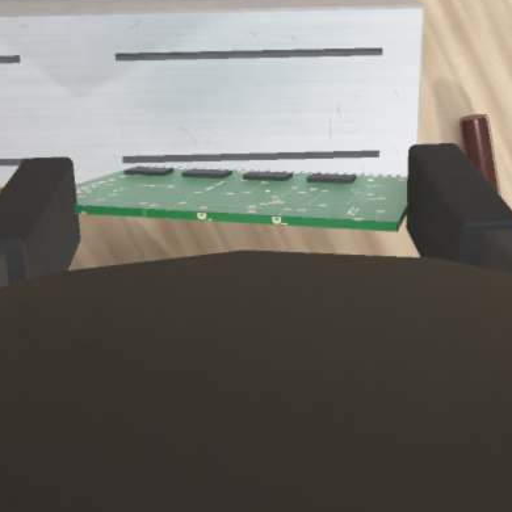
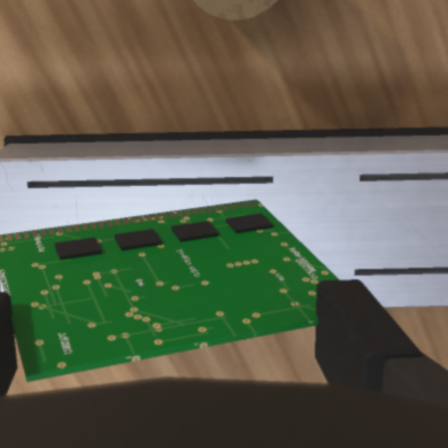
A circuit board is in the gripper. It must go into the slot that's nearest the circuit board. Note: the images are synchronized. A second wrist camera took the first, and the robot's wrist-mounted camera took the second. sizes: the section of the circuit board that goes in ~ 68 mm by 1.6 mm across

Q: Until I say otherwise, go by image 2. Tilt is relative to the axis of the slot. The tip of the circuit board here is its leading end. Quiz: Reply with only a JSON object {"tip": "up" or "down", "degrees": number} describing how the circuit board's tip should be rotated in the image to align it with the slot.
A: {"tip": "down", "degrees": 12}

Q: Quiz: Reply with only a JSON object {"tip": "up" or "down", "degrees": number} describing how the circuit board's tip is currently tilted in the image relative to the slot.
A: {"tip": "up", "degrees": 12}

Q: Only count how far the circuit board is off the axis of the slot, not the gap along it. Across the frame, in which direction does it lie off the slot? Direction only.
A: left

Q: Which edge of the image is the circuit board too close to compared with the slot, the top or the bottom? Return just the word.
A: bottom

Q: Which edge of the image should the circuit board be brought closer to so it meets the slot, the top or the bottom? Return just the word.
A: top

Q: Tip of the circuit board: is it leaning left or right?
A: Left.

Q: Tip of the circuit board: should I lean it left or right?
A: Right.
